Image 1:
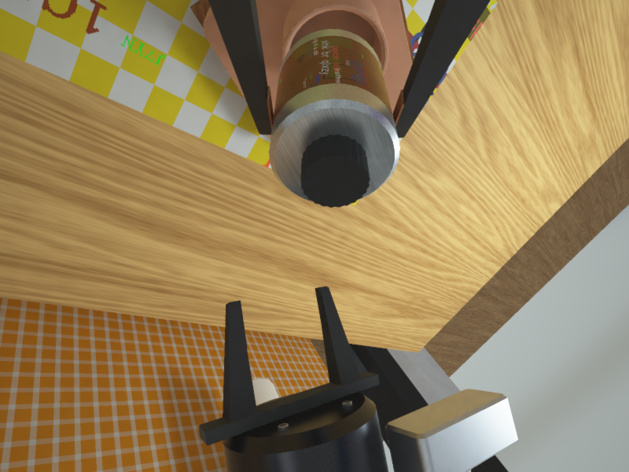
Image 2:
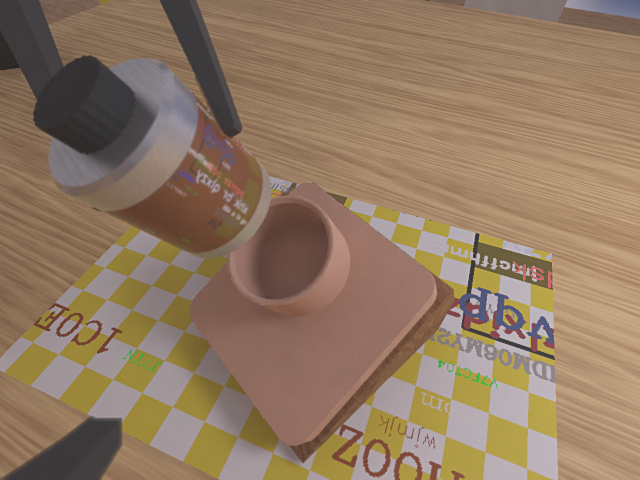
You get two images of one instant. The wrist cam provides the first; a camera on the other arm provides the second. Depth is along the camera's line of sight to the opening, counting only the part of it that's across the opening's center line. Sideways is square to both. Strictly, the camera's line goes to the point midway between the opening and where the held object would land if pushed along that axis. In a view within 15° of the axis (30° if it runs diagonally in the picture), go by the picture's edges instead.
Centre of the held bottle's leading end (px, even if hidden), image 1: x=330, y=82
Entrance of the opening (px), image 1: x=335, y=62
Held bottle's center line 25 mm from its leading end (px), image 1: x=331, y=110
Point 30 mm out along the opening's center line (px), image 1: x=339, y=91
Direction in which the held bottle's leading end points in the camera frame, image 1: [0.00, -0.77, 0.63]
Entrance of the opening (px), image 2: x=278, y=247
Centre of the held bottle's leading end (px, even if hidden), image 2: x=223, y=206
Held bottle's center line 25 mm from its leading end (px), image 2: x=185, y=178
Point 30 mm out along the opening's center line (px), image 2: x=249, y=225
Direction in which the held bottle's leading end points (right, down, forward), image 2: [0.38, 0.36, 0.86]
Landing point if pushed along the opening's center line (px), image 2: x=263, y=237
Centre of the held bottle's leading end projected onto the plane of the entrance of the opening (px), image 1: x=326, y=45

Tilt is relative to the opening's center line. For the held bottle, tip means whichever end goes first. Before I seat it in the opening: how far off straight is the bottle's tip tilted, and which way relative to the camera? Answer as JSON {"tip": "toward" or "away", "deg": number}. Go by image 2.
{"tip": "toward", "deg": 3}

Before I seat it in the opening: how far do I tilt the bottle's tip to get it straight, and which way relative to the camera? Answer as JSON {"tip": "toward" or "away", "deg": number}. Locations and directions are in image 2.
{"tip": "away", "deg": 3}

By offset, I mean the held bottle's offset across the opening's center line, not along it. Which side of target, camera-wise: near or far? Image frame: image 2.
Far.

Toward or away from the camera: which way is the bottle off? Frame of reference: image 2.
Away from the camera

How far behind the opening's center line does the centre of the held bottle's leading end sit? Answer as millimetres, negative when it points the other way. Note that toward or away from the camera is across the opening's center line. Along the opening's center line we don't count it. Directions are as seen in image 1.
-10.5

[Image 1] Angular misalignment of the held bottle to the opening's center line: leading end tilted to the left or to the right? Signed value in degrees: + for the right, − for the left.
2

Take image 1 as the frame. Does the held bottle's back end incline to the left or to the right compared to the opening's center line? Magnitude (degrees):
2° left
